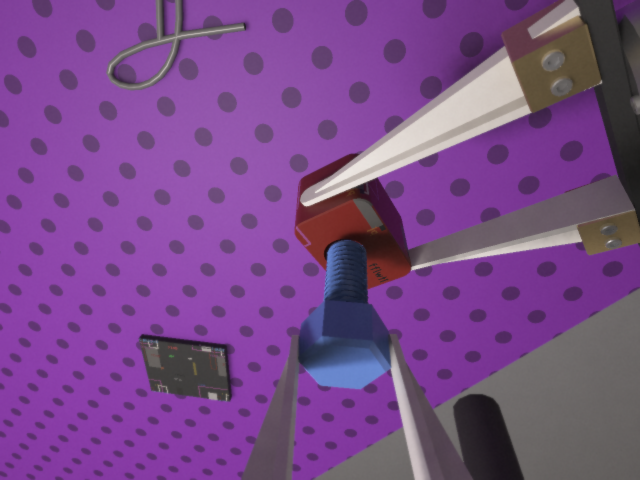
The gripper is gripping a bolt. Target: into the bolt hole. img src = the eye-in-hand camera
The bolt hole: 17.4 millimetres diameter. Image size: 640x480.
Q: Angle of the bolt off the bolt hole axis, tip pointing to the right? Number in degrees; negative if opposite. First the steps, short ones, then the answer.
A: Tip at [347, 254]
50 mm back along its center line: [343, 364]
If it were straight, that would be at [353, 371]
The difference has a component of 9.4 px to the left
At about 3.3 px/mm, that's 9.4 / 3.3 = 2.8 mm
Its back end leans asin(2.8 / 50) = 3° that way, so its tip points to the right
=> 3
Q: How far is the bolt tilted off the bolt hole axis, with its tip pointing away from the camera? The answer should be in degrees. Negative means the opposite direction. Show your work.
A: Tip at [347, 254]
50 mm back along its center line: [343, 364]
If it were straight, that would be at [353, 371]
The difference has a component of 6.1 px nearer to the camera
At about 1.65 px/mm, that's 6.1 / 1.65 = 3.7 mm
Its back end leans asin(3.7 / 50) = 4° that way, so its tip points further from the camera
=> 4
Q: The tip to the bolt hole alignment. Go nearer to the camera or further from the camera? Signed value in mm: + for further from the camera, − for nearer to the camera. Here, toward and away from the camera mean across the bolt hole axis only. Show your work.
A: Tip at [347, 254], bolt hole at [344, 253]
Gap along the axis ≈ 4.7 mm
Pushed straight in, it lands at [346, 245]
Its miss has a component of 7.9 px nearer to the camera
Scale that way ≈ 1.72 px/mm
Offset = 7.9 / 1.72 = 4.6 mm
=> 4.6
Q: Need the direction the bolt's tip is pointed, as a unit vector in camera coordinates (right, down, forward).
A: [0.07, -0.64, 0.77]
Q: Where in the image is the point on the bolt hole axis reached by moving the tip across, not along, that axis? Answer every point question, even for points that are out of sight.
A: [345, 262]
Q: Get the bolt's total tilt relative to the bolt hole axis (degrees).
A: 5 degrees
